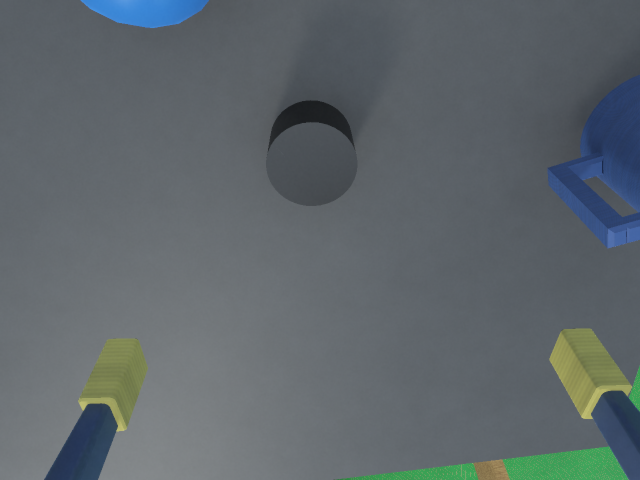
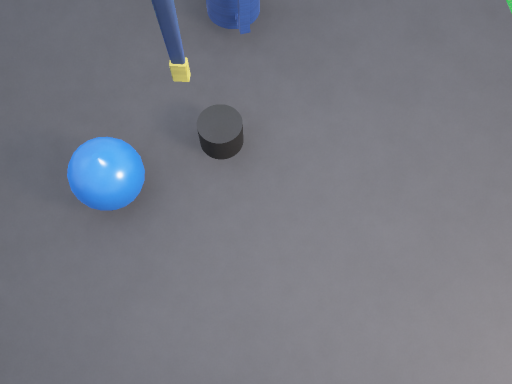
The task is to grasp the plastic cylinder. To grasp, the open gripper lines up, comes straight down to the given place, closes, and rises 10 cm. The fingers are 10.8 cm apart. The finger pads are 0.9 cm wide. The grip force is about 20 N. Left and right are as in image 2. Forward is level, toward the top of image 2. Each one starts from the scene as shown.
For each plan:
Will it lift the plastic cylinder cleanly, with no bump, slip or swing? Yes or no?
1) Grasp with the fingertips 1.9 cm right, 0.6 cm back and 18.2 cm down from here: No
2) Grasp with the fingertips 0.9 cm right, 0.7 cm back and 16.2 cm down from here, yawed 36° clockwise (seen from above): Yes
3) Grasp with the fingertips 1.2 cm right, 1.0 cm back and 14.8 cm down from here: Yes
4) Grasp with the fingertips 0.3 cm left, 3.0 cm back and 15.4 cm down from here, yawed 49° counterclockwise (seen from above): No
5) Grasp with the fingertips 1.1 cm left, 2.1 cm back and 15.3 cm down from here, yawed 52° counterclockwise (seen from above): No
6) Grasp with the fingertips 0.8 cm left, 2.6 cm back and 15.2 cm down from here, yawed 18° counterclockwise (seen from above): No
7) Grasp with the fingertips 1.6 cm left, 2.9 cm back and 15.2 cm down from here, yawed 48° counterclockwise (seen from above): No
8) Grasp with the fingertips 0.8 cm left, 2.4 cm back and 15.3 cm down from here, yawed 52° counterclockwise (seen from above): No
